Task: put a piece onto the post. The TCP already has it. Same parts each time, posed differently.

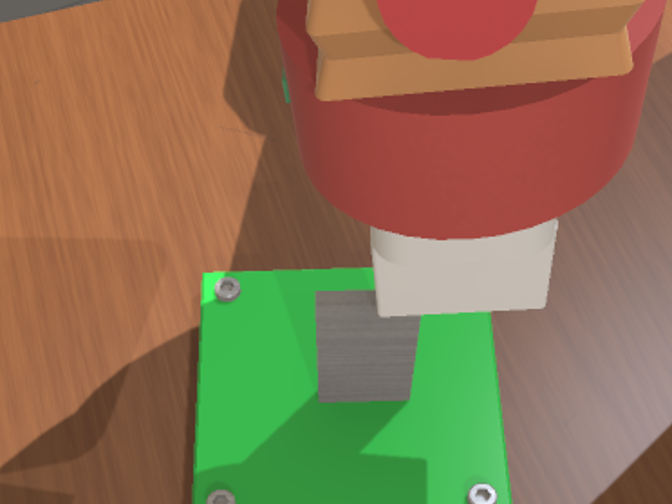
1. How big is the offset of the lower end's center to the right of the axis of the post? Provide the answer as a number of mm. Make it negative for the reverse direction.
14.1

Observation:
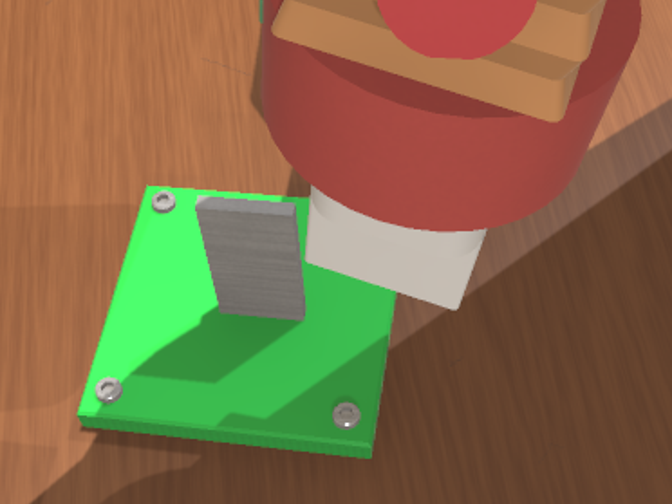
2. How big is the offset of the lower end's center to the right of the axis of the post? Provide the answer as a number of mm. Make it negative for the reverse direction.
23.3

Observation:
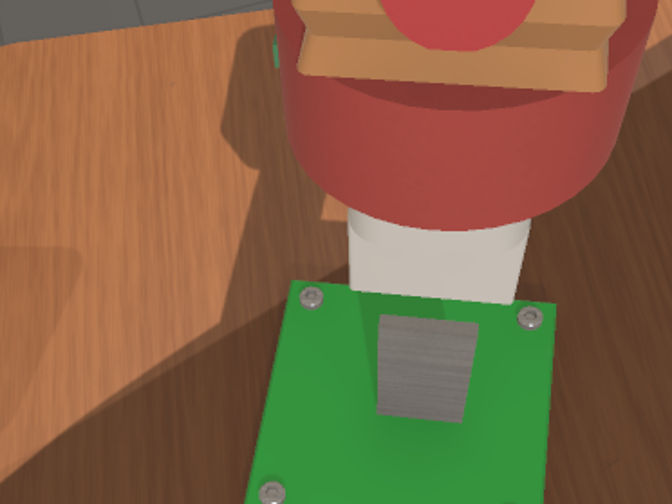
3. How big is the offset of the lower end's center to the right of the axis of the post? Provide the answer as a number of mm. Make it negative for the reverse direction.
0.0

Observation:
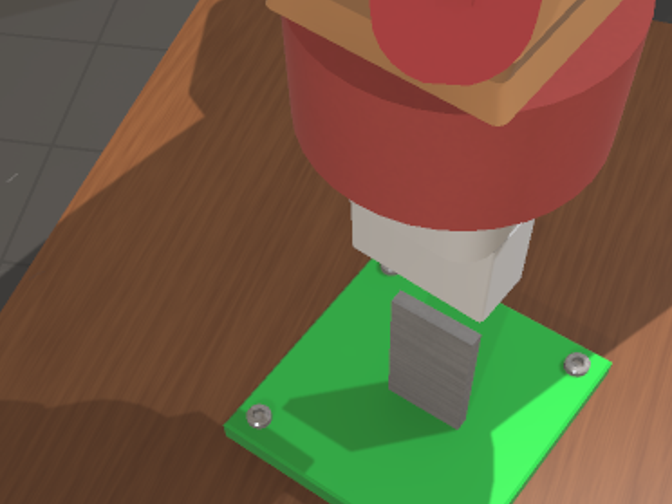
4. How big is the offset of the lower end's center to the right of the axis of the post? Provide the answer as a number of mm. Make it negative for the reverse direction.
-1.0

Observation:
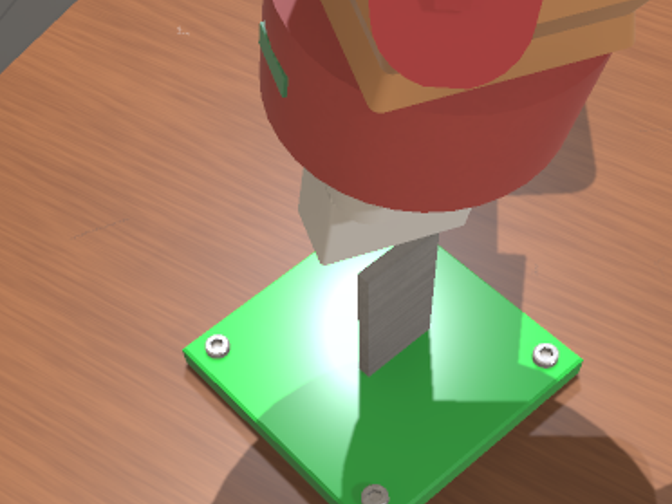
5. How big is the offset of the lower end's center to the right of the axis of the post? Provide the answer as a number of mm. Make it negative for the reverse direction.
-3.1

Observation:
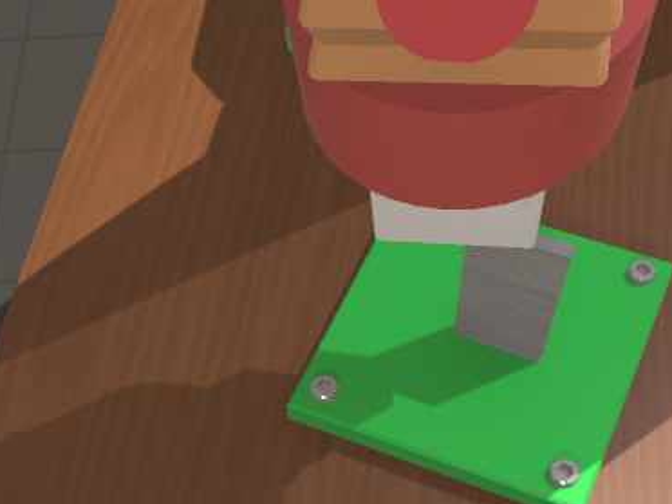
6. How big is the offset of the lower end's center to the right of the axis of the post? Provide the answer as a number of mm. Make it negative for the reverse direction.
-10.8

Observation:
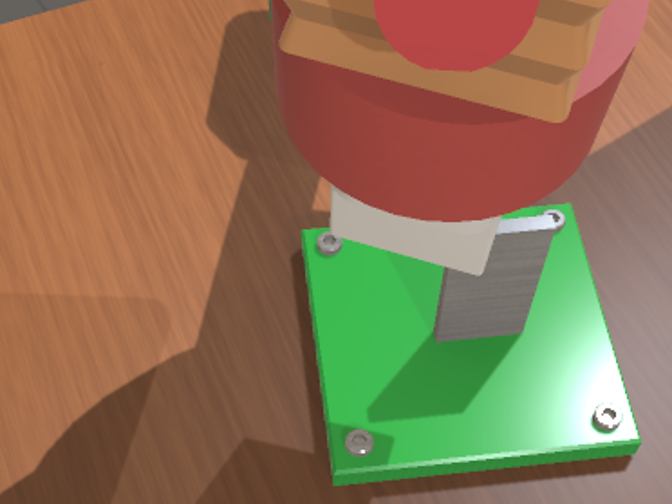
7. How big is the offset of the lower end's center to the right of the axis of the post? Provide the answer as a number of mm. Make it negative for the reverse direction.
-14.4

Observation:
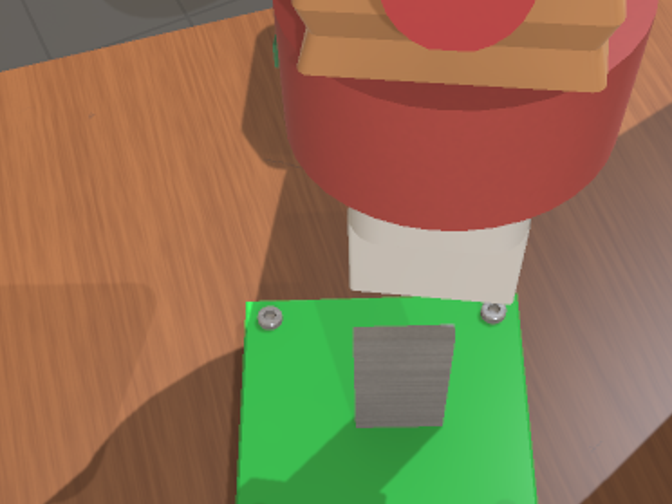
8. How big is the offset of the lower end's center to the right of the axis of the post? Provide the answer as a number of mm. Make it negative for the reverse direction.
4.1
